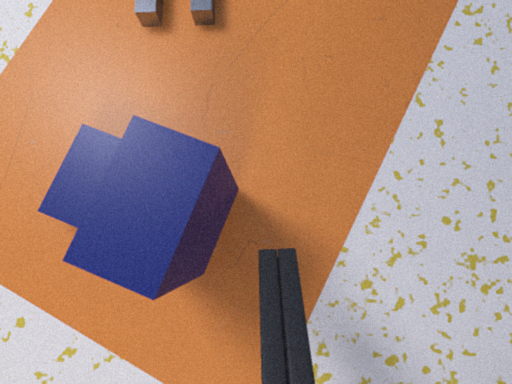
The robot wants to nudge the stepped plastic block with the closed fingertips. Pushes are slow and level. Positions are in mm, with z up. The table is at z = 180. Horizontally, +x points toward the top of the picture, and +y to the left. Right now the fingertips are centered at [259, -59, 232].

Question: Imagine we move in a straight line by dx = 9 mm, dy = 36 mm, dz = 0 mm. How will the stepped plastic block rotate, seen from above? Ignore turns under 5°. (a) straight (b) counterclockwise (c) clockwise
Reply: c

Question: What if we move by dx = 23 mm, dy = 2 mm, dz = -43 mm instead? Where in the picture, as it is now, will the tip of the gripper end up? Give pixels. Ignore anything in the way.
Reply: [268, 212]

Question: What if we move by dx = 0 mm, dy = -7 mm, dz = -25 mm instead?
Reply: [291, 262]

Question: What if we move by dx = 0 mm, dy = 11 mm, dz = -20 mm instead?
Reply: [247, 263]

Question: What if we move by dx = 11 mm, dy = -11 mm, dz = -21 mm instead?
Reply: [301, 236]

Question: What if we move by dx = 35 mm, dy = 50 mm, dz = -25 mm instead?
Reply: [162, 183]

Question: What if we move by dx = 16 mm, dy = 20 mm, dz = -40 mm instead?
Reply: [231, 227]
